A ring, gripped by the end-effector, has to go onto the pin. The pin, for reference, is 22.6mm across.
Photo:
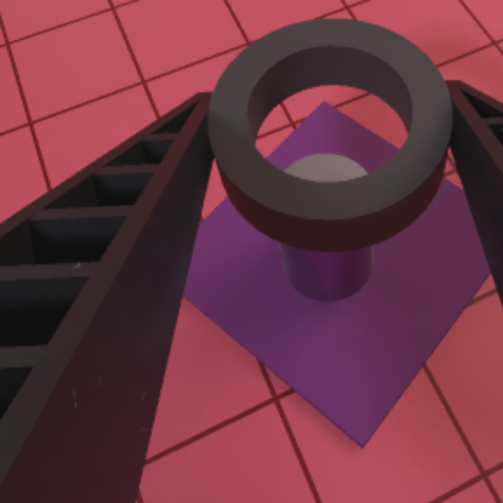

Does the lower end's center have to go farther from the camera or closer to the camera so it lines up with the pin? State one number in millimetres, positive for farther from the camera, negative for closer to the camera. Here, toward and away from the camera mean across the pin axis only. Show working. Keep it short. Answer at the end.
Lower end at [332, 147], pin at [324, 197]
Gap along the axis ≈ 26.5 mm
Pushed straight on, it lands at [335, 216]
Its miss has a component of 19.0 px closer to the camera
Scale that way ≈ 4.13 px/mm
Offset = 19.0 / 4.13 = 4.6 mm
=> 4.6
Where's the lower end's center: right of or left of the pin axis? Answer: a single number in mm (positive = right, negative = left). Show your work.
Lower end at [332, 147], pin at [324, 197]
Gap along the axis ≈ 26.5 mm
Pushed straight on, it lands at [335, 216]
Its miss has a component of 10.0 px right
Scale that way ≈ 4.67 px/mm
Offset = 10.0 / 4.67 = 2.1 mm
=> 2.1
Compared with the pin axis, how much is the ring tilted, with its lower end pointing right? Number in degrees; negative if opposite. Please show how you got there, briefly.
Lower end at [332, 147]
10 mm back along its center line: [330, 116]
If it were straight, that would be at [330, 116]
The difference has a component of 0.5 px left
At about 5.71 px/mm, that's 0.5 / 5.71 = 0.1 mm
Its tail end leans asin(0.1 / 10) = 1° that way, so its lower end points right
=> 1
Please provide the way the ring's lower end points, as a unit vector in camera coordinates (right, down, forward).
[0.03, 0.60, 0.80]
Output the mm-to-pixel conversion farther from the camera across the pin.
4.1
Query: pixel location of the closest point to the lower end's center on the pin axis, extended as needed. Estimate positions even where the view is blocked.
[319, 127]
